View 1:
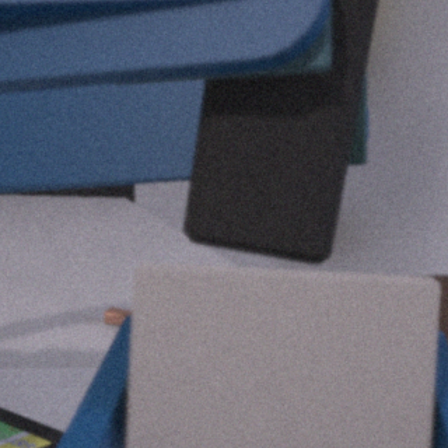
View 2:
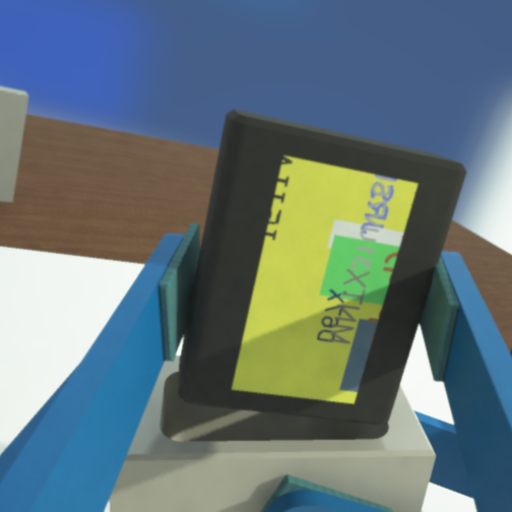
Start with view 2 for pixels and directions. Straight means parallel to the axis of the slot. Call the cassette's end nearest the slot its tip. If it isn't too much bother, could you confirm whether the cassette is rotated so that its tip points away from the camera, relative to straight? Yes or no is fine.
No
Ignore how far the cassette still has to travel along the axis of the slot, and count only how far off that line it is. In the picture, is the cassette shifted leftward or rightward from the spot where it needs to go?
It's shifted rightward.
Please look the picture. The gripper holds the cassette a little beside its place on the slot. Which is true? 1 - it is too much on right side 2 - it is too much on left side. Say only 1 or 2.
1
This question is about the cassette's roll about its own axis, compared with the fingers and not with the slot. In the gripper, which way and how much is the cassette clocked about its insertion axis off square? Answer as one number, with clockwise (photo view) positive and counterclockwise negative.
-12.8°
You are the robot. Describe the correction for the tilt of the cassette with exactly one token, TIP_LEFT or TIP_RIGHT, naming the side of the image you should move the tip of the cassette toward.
TIP_RIGHT
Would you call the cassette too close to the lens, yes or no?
Yes
